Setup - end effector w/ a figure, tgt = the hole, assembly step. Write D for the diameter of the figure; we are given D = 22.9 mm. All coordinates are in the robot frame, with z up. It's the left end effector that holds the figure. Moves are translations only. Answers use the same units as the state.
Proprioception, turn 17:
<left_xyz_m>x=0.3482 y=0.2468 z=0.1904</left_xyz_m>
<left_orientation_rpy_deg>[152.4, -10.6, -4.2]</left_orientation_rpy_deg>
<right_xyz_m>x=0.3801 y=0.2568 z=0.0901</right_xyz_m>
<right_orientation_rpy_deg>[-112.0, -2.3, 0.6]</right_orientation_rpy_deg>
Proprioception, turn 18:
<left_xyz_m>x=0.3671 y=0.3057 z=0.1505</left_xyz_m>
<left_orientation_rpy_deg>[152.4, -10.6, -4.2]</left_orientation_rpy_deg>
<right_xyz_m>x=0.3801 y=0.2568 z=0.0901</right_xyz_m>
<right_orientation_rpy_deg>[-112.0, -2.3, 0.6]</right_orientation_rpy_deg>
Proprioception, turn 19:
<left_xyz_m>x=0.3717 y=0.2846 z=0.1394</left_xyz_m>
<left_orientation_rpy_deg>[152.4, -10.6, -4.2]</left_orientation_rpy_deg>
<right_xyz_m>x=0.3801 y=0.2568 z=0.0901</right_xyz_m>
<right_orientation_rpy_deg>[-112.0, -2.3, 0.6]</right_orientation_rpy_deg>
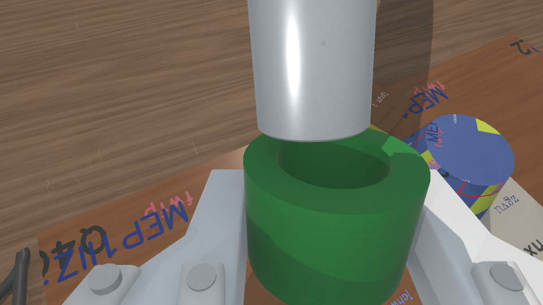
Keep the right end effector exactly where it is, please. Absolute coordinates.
x=0.3801 y=0.2568 z=0.0901
